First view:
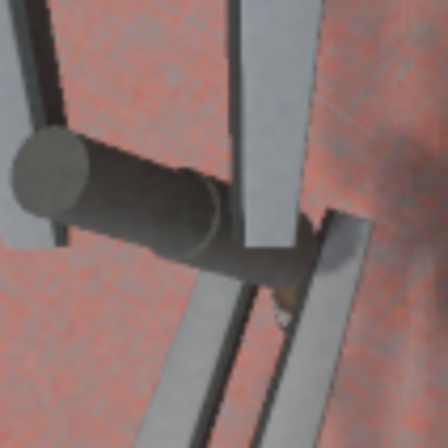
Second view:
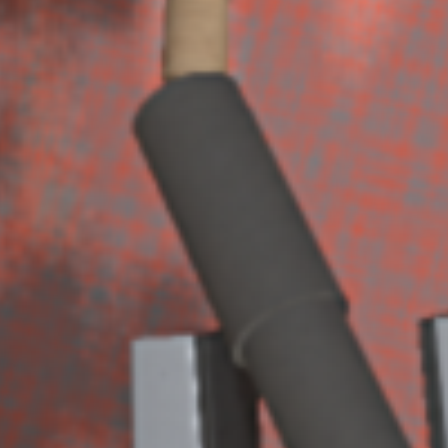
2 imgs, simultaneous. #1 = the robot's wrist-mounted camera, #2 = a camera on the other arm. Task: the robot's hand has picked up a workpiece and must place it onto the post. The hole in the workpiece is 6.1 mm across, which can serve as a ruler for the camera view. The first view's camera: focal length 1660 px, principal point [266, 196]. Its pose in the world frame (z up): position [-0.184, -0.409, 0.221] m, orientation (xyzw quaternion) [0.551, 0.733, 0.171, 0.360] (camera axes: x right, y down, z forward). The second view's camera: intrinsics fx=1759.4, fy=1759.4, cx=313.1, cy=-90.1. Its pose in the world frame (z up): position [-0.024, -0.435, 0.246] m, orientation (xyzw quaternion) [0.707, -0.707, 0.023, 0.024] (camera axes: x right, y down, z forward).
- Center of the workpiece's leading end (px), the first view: [280, 247]
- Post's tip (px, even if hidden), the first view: [280, 237]
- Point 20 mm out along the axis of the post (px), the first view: [274, 207]
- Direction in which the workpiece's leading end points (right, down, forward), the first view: [0.46, 0.18, 0.87]
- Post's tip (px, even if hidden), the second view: [193, 85]
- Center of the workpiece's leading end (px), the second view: [185, 107]
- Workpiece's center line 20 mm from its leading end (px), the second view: [274, 295]
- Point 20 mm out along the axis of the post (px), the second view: [184, 300]
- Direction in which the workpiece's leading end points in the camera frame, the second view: [-0.40, -0.68, 0.61]
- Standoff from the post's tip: 3.0 mm
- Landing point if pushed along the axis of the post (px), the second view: [186, 77]
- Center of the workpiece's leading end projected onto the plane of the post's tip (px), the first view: [280, 251]

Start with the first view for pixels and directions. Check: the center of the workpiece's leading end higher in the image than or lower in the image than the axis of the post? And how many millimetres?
1.7 mm lower

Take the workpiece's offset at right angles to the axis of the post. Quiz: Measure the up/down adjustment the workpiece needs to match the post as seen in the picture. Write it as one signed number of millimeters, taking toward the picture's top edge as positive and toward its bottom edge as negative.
+1.7 mm

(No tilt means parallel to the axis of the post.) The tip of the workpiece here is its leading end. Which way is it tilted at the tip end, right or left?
right

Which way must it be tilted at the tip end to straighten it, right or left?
left

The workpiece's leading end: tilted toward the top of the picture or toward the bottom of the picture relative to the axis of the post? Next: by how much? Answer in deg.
1° down

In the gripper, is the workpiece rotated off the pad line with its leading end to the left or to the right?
Right
